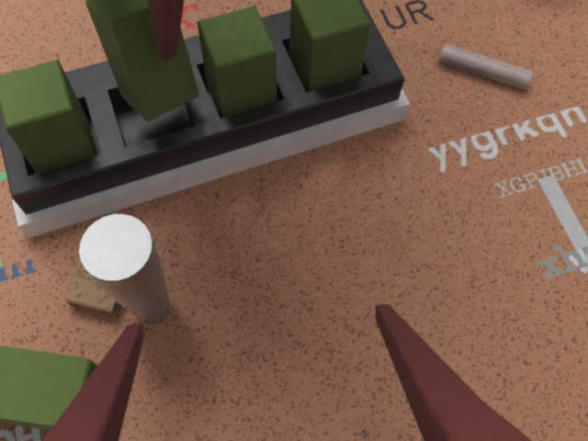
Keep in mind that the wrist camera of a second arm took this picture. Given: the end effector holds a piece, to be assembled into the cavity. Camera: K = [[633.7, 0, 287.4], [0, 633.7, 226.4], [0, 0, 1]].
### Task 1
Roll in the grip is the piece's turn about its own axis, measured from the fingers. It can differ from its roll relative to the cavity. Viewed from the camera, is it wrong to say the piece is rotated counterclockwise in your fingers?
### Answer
Yes
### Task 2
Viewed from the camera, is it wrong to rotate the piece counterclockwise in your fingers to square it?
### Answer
No
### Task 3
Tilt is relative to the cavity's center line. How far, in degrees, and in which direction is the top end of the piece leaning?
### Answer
2° to the left
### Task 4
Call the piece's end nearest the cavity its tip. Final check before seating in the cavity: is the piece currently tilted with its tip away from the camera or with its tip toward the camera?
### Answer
It is tilted with its tip 22° toward the camera.
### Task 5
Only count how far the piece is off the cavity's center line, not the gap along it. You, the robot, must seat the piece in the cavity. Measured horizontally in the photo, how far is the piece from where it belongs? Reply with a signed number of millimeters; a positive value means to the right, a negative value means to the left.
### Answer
+5 mm
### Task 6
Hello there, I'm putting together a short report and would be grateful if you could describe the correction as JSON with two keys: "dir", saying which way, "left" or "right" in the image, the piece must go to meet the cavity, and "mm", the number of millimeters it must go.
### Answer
{"dir": "left", "mm": 5}
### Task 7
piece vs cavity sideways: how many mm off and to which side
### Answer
5 mm, right
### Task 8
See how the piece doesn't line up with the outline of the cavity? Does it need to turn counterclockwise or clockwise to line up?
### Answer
clockwise
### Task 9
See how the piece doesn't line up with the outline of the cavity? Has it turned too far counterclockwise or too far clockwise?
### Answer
counterclockwise
